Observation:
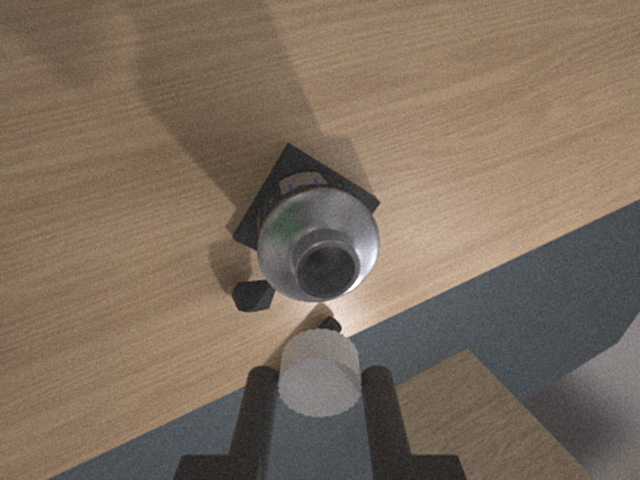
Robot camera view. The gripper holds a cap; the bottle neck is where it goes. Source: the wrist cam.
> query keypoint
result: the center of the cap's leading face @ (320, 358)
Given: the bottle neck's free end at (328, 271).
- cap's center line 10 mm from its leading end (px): (320, 376)
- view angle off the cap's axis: 45.7°
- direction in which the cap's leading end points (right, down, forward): [0.00, -0.43, 0.90]
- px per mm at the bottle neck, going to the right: 2.5
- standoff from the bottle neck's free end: 3 mm
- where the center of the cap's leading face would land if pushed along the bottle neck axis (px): (318, 353)

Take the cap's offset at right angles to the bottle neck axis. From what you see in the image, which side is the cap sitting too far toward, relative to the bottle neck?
The left

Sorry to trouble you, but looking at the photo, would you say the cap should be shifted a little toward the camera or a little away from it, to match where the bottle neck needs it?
toward

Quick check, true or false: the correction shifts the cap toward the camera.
True

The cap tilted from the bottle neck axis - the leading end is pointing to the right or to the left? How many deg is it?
right, 10.0°

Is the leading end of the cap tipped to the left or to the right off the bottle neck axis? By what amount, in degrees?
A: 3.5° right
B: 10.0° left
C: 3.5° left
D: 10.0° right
D
